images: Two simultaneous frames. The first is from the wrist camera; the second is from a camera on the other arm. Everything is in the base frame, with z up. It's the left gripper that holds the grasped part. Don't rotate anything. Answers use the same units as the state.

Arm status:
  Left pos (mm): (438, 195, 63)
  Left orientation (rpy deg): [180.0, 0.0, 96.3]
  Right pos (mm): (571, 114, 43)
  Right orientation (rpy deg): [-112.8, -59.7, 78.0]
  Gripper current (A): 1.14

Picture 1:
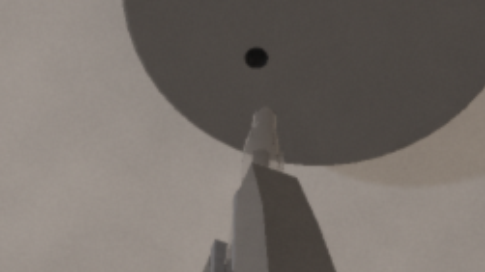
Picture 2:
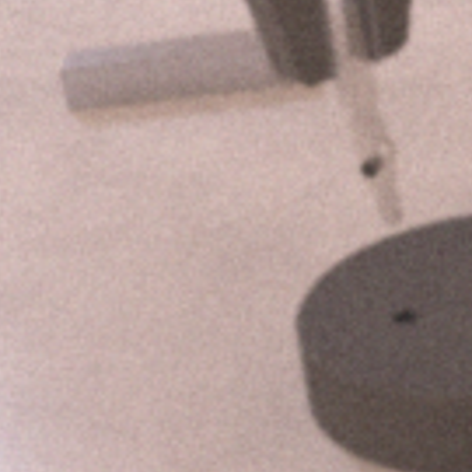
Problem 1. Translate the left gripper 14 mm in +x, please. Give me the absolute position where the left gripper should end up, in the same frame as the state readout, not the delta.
(452, 195, 63)
